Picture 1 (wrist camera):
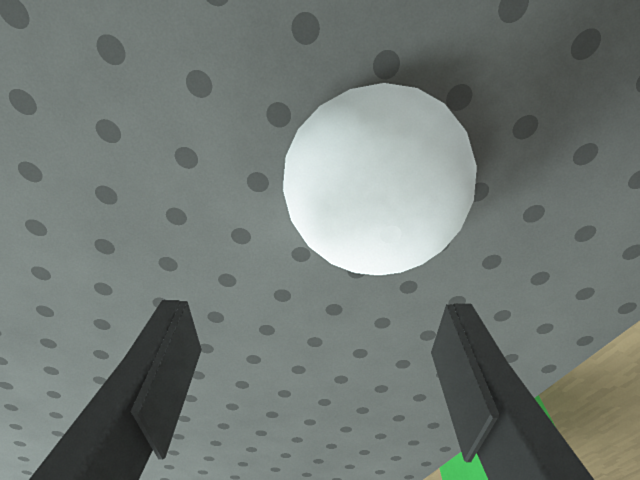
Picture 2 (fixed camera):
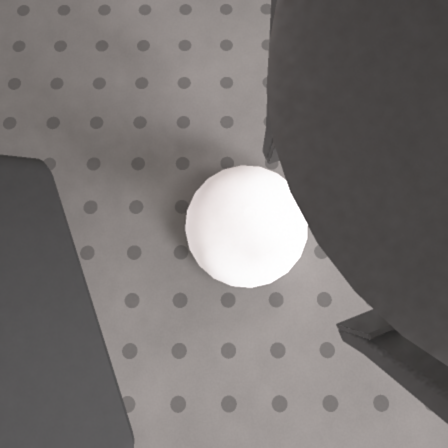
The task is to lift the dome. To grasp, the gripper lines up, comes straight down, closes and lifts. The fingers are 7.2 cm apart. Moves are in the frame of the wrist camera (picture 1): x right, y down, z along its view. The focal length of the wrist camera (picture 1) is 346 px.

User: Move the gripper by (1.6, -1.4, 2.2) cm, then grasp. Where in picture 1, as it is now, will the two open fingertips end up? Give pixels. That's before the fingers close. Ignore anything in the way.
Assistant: (263, 272) and (461, 274)

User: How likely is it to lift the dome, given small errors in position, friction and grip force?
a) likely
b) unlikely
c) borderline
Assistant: b

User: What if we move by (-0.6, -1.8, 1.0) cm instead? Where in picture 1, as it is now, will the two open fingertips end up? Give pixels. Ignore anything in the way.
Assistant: (187, 263) and (408, 266)

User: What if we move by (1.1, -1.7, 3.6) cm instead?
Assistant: (254, 260) and (433, 262)

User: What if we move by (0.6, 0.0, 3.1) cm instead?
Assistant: (239, 306) and (425, 308)

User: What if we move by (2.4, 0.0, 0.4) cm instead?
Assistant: (276, 322) and (509, 325)

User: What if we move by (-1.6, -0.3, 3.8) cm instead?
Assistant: (190, 294) and (366, 296)
